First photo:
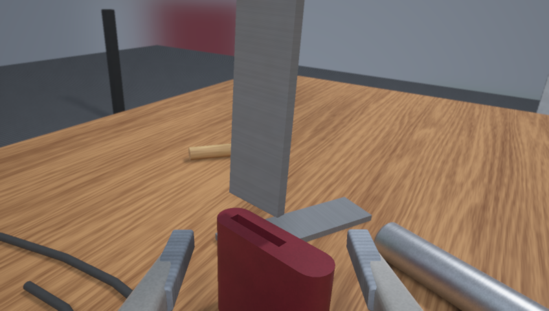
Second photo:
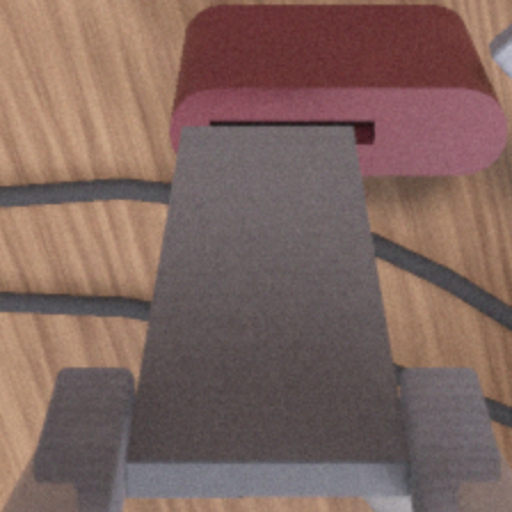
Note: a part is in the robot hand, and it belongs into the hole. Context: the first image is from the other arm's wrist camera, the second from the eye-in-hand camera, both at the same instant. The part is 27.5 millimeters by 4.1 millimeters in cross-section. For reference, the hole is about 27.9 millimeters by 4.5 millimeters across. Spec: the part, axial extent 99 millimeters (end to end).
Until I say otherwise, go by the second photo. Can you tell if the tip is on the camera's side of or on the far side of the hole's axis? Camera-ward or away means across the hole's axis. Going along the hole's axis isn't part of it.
Camera's side
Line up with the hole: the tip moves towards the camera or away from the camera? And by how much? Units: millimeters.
Away, 2.9 mm
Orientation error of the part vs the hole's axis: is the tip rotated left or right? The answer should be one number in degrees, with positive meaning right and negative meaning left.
0
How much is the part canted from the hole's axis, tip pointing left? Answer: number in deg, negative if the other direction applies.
0
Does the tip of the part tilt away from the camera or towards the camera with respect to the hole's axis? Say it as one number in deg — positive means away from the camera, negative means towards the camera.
3
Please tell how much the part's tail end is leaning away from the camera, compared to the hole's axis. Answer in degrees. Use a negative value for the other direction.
-3
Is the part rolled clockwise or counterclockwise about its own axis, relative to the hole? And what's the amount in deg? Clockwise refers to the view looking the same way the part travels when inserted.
0 degrees
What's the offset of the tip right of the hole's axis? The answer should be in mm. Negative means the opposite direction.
-4.0
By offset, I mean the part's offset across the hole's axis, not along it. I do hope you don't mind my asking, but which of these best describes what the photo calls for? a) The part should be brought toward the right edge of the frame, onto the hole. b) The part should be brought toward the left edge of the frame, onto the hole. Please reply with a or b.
a
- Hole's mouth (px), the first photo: [257, 229]
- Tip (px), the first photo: [255, 203]
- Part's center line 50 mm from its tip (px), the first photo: [263, 80]
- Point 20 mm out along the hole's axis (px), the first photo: [258, 185]
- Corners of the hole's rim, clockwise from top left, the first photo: [230, 217], [237, 214], [286, 242], [278, 247]
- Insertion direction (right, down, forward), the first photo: [-0.05, 0.92, 0.39]
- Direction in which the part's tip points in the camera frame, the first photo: [-0.07, 0.93, 0.36]
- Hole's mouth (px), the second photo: [291, 132]
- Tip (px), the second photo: [267, 138]
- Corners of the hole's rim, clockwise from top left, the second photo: [208, 120], [374, 120], [374, 144], [209, 145]
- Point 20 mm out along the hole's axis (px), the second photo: [294, 180]
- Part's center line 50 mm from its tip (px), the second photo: [267, 267]
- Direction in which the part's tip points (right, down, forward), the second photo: [-0.01, -0.31, 0.95]
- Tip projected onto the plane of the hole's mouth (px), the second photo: [267, 117]
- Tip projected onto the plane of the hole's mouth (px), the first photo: [254, 222]
